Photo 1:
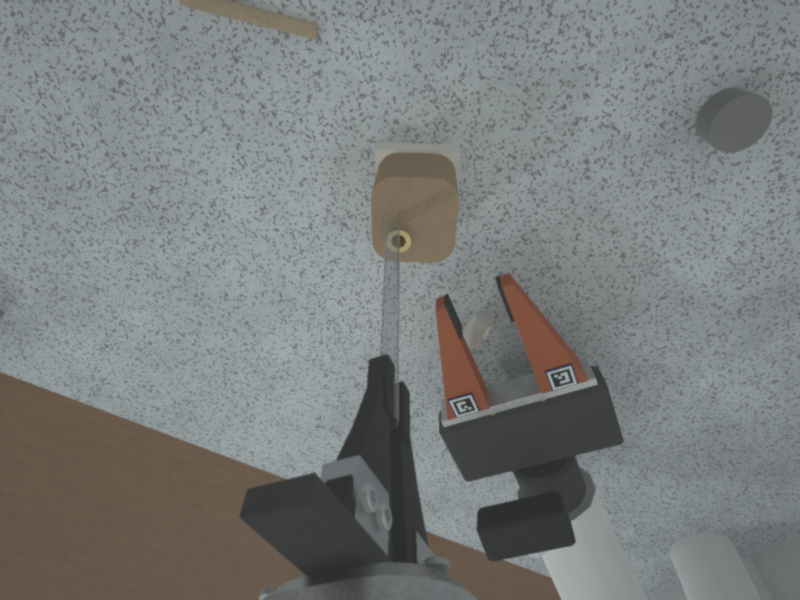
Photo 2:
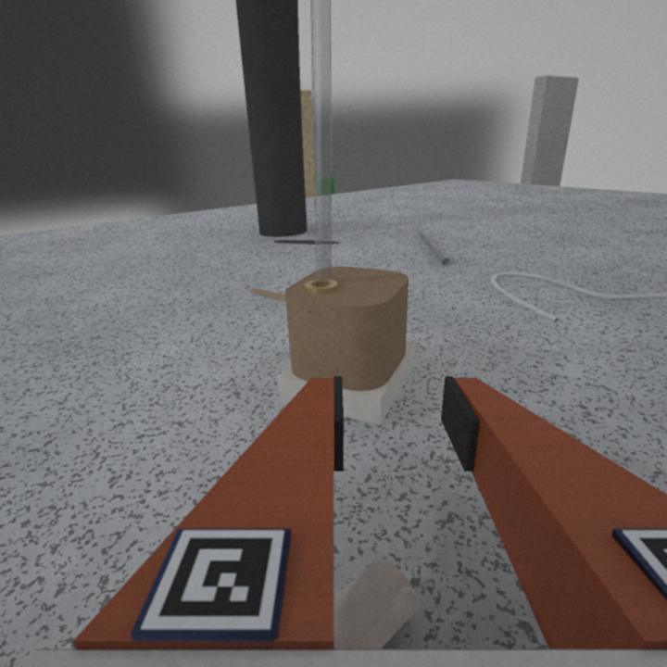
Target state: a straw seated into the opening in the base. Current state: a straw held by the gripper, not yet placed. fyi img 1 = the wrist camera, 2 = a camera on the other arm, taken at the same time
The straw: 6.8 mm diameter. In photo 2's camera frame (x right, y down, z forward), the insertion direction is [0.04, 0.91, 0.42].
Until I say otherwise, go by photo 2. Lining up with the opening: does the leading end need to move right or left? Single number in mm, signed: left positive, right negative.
+1.5
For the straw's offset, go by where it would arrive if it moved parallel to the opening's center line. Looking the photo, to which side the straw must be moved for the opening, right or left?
Left
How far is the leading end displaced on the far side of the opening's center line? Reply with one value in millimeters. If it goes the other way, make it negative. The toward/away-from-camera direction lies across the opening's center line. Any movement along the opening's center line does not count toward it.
+9.5
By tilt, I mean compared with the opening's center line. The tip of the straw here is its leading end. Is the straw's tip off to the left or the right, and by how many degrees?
The left, 2°
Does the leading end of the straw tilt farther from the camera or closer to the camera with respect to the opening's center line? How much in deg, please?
Farther, 3°
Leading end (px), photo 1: (392, 226)
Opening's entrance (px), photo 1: (398, 241)
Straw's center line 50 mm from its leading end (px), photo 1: (391, 282)
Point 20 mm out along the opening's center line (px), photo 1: (396, 261)
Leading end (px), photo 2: (323, 274)
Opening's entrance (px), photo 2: (320, 283)
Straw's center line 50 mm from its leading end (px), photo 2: (322, 147)
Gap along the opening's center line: 0.8 mm
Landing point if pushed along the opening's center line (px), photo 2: (323, 276)
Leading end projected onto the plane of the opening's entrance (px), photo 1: (392, 225)
